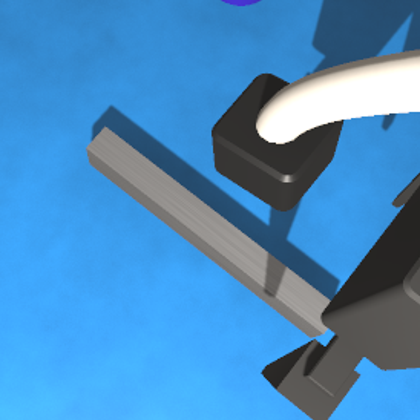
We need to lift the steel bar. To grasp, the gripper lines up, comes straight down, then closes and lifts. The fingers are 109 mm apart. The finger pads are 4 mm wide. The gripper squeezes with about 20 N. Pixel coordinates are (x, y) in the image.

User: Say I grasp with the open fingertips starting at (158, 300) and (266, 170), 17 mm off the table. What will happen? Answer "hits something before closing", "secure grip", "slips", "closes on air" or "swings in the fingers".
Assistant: secure grip
